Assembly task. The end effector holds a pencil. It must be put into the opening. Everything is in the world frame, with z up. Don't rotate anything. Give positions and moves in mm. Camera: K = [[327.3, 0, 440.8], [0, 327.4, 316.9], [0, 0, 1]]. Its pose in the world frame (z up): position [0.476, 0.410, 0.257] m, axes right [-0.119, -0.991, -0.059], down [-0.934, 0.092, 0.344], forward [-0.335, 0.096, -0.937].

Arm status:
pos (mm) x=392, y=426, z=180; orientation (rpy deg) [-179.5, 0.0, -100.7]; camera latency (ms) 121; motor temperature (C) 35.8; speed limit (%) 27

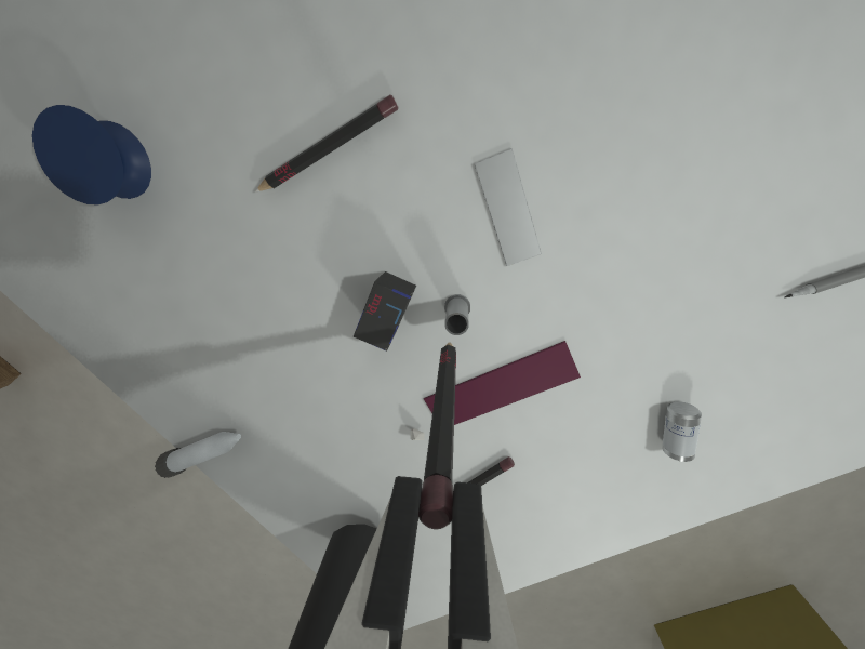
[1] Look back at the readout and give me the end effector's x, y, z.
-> x=392, y=426, z=180
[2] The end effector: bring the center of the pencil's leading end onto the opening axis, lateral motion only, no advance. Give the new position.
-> x=393, y=422, z=180
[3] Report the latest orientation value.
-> [-179.5, 0.0, -100.7]
